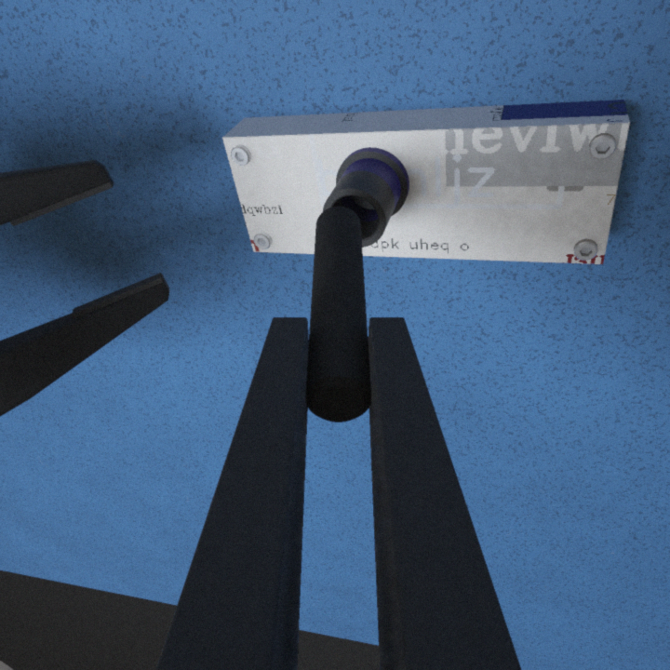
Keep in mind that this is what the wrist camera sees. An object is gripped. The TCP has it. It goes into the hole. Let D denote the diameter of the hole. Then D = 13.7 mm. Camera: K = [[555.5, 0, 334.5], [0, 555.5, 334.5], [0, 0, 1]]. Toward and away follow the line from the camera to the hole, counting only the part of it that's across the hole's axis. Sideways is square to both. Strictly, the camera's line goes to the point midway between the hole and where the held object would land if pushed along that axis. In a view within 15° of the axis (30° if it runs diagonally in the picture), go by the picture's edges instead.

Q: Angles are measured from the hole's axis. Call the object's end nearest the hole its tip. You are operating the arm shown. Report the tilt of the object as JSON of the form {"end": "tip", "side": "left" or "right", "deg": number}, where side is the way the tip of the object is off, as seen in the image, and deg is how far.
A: {"end": "tip", "side": "left", "deg": 14}
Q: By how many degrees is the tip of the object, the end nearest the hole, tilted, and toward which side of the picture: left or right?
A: 14° to the left
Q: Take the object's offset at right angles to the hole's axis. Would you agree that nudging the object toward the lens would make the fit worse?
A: Yes
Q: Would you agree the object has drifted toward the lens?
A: Yes
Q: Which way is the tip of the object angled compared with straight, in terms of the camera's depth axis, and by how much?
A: Away from the camera, 8°
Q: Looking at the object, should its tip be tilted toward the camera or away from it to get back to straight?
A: toward
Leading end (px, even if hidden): (338, 224)
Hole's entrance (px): (353, 219)
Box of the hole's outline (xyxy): [330, 196, 377, 240]
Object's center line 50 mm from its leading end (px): (338, 355)
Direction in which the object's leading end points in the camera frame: [0.00, -0.65, 0.76]
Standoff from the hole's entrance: 10 mm
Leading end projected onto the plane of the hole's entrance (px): (349, 205)
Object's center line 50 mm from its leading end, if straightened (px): (265, 351)
